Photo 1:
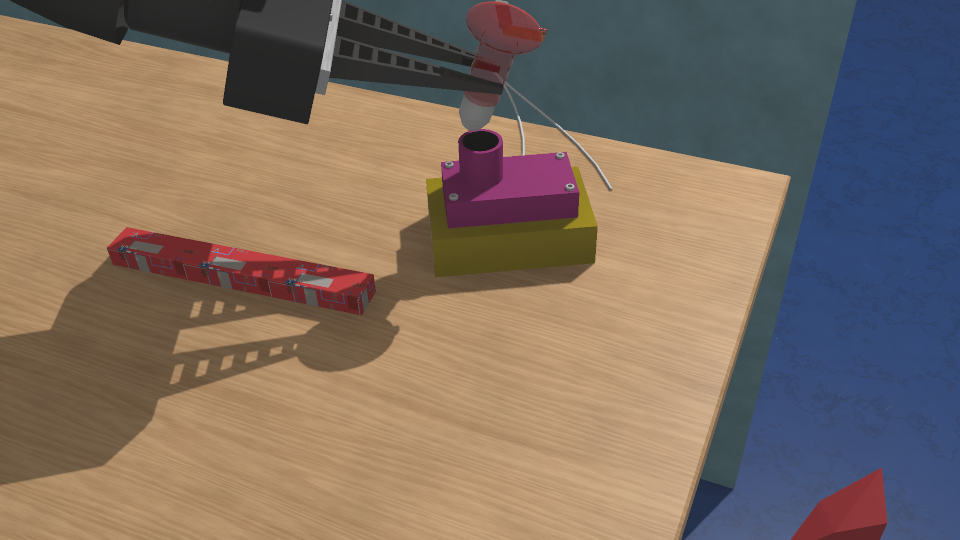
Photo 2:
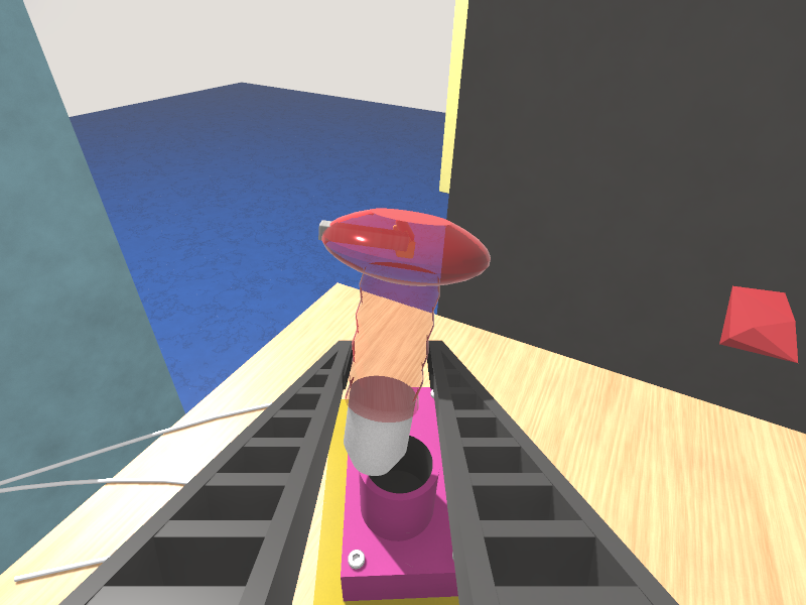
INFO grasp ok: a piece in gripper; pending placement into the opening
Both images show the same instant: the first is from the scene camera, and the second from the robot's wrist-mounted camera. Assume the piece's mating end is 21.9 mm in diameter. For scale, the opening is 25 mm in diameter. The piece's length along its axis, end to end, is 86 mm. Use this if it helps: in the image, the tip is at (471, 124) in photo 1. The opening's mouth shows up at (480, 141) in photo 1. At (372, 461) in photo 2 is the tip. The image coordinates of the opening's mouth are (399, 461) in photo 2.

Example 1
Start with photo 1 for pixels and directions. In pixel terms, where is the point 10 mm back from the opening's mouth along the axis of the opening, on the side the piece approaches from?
(480, 128)
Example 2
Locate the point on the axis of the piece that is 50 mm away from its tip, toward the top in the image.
(492, 63)
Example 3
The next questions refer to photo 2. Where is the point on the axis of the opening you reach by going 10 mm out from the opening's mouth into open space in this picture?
(400, 445)
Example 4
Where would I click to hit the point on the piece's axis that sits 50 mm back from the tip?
(393, 331)
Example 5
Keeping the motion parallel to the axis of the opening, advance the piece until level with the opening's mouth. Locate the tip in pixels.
(372, 474)
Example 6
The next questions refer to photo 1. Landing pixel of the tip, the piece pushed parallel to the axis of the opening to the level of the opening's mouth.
(471, 133)
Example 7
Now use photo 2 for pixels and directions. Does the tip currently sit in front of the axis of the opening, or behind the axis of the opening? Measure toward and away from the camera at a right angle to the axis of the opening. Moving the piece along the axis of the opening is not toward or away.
In front
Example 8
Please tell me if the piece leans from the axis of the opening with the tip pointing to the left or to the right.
Left
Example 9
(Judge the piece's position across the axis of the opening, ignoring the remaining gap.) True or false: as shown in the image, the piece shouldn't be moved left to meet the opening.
True
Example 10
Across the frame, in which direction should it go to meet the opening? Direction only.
right
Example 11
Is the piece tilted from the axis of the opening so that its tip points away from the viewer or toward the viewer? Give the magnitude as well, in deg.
Toward, 16.8 degrees
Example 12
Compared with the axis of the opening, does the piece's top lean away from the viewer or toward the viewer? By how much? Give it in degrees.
Away, 16.8 degrees
